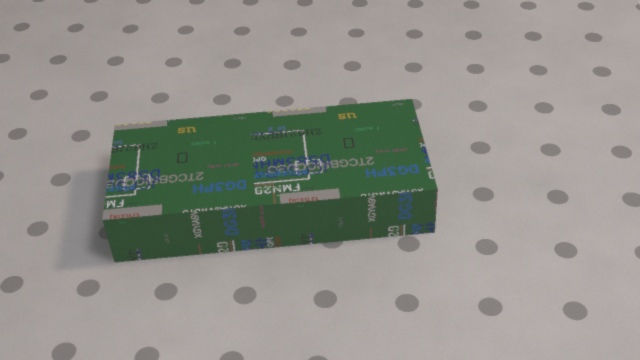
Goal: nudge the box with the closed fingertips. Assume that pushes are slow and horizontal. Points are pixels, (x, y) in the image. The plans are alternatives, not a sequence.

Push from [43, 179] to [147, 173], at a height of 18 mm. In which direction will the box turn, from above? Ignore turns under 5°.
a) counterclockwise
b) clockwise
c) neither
c

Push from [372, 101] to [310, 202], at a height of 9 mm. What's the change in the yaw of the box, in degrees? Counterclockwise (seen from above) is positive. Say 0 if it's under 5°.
-32

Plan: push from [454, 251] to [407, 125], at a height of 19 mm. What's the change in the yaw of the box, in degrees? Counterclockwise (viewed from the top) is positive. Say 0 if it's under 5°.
29
